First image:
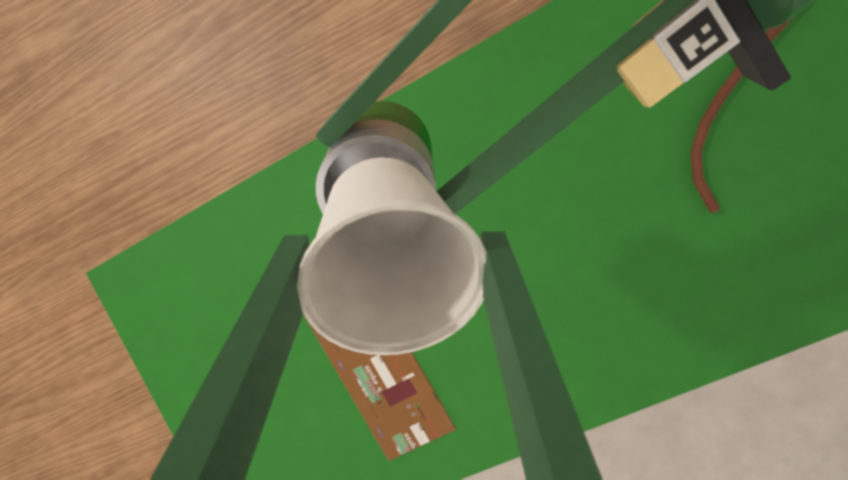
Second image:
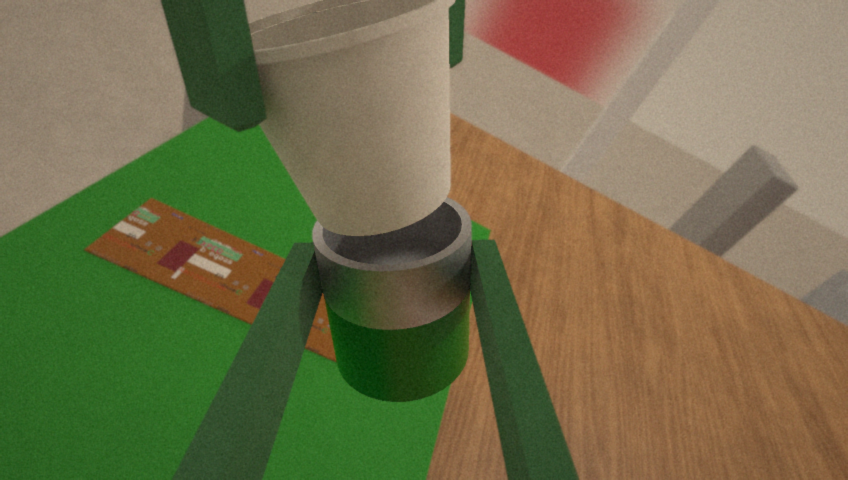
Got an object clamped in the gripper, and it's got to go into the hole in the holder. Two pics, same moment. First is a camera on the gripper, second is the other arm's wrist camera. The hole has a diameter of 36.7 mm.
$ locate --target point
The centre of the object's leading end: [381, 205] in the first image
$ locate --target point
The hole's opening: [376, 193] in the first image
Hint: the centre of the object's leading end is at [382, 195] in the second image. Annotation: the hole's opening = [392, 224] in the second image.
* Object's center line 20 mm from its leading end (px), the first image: [387, 239]
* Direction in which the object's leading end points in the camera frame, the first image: [-0.16, -0.56, 0.81]
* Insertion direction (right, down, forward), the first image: [-0.02, -0.50, 0.86]
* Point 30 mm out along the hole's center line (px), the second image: [382, 111]
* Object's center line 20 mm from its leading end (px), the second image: [361, 119]
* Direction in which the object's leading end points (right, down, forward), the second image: [0.19, 0.80, 0.57]
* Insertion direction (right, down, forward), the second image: [0.04, 0.84, 0.54]
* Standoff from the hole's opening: 9.6 mm
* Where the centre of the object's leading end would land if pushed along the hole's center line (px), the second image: [385, 227]
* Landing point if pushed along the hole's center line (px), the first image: [383, 193]
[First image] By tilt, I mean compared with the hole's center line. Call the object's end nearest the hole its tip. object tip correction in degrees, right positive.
9.0
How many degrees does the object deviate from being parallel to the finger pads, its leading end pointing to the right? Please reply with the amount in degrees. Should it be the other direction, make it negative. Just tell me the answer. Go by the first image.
-8.2
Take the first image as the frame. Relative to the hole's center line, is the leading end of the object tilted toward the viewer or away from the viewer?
Toward
